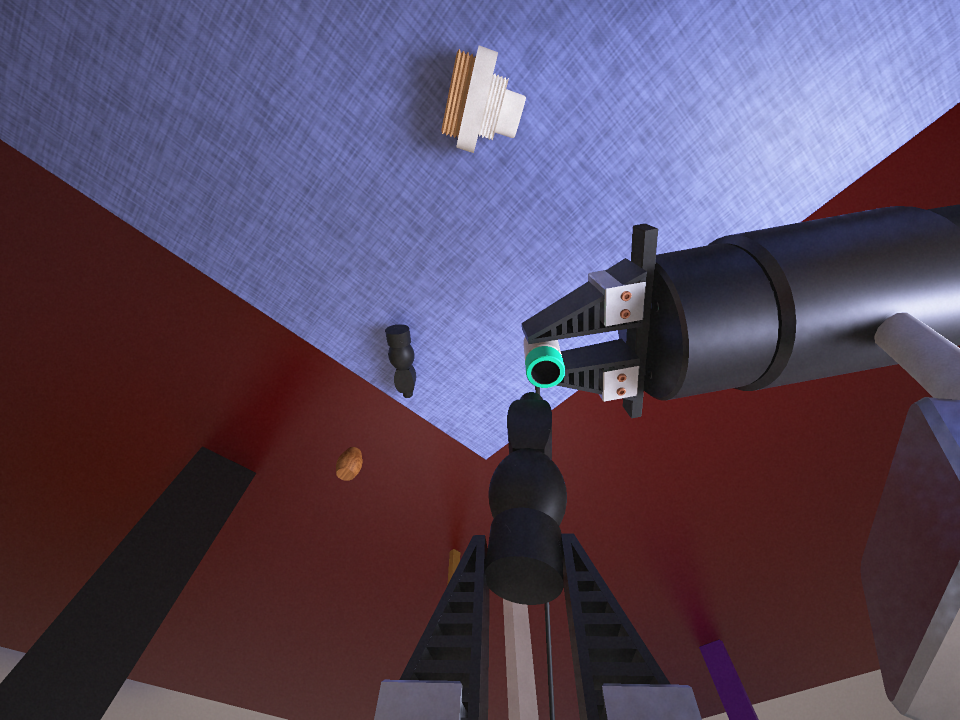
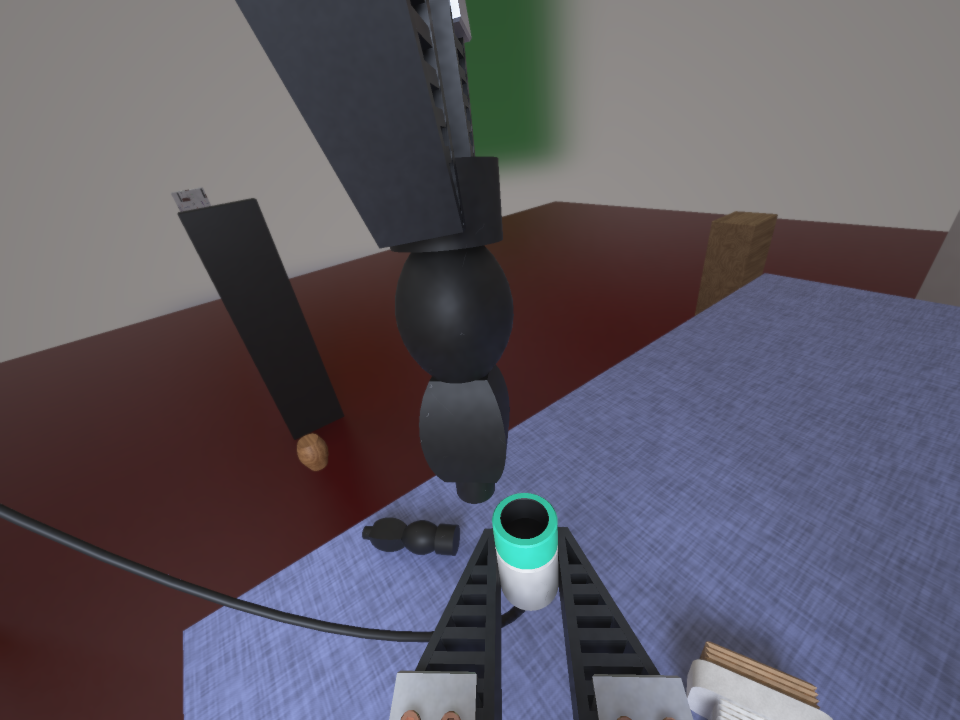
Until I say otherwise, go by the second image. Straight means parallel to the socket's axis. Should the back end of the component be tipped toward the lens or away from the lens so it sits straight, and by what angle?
Toward the lens, 5.0°
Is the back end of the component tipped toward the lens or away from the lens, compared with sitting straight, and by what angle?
Away from the lens, 5.0°
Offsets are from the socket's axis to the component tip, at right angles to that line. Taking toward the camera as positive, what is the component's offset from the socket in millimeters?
-8.2 mm
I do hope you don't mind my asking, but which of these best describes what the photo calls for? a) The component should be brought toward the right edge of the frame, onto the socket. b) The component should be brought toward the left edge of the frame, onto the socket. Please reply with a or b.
a
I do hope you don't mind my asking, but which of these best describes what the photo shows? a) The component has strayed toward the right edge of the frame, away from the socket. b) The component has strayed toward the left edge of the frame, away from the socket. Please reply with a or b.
b
